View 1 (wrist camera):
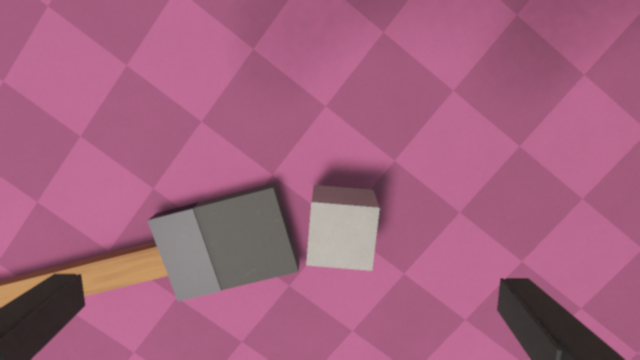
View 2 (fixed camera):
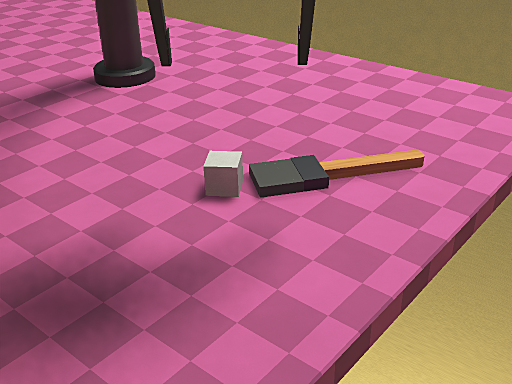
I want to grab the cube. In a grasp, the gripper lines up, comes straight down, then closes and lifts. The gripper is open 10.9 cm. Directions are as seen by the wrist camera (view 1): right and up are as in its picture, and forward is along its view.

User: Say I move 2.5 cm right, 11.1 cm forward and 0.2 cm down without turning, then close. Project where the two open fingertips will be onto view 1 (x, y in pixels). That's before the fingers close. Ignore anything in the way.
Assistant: [245, 241] and [461, 243]

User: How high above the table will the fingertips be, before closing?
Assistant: 3.0 cm

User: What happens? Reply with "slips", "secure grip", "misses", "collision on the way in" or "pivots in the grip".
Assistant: secure grip
